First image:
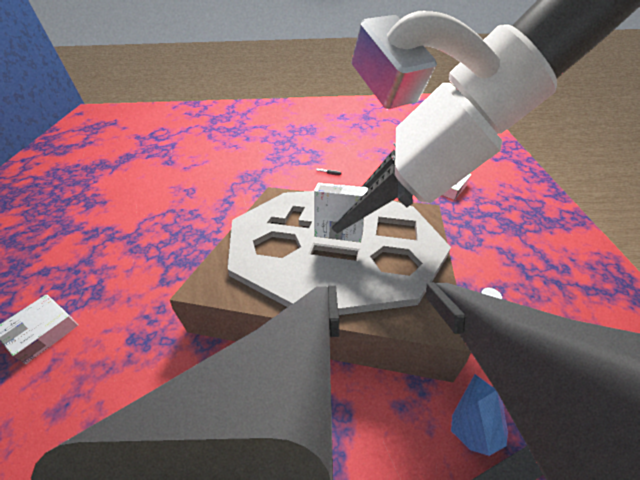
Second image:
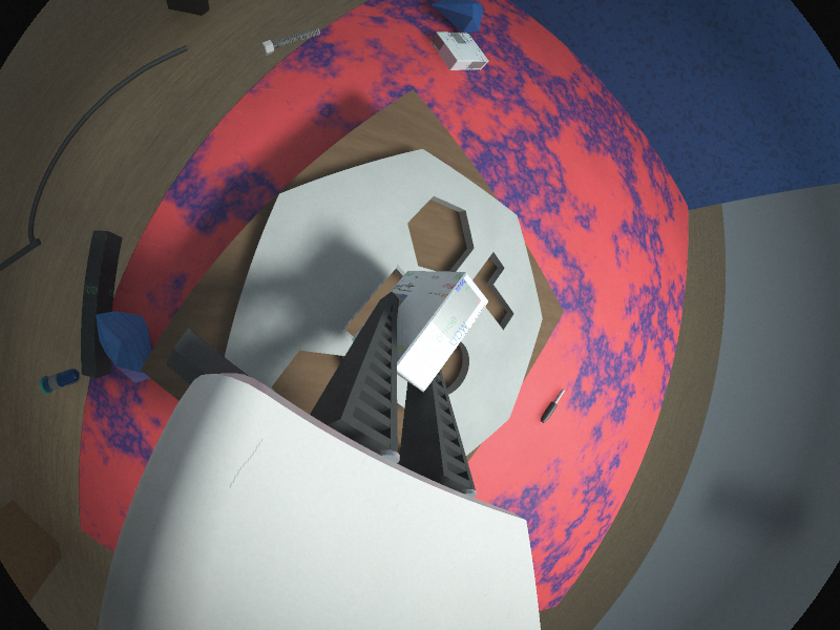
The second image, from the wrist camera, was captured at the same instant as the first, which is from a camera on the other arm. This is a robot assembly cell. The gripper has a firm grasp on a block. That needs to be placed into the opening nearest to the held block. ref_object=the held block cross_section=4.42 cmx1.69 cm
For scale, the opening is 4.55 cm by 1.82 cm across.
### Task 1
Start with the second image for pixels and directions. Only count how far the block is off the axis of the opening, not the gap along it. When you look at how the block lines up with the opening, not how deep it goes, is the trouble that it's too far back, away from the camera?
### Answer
No
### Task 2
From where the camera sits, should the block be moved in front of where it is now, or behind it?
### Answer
behind
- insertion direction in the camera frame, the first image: [-0.02, 0.84, 0.55]
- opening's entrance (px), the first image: [334, 251]
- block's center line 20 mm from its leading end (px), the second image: [410, 321]
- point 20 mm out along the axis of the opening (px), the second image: [398, 313]
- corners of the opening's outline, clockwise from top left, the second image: [397, 268], [417, 289], [368, 349], [345, 329]
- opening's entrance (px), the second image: [382, 308]
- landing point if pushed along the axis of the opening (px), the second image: [375, 310]
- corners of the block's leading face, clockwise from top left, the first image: [318, 228], [362, 234], [360, 242], [314, 237]
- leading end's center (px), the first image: [338, 235]
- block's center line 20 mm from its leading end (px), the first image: [339, 216]
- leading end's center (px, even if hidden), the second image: [391, 315]
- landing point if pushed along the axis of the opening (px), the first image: [337, 253]
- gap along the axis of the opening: 20.9 mm
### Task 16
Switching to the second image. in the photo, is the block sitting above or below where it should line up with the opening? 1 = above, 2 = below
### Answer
2
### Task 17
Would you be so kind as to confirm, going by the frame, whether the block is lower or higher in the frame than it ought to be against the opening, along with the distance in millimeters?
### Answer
Lower, 2.1 mm
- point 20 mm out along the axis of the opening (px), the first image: [335, 234]
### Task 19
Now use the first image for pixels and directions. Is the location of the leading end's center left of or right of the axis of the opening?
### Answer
right
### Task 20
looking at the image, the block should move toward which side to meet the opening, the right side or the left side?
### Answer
the left side
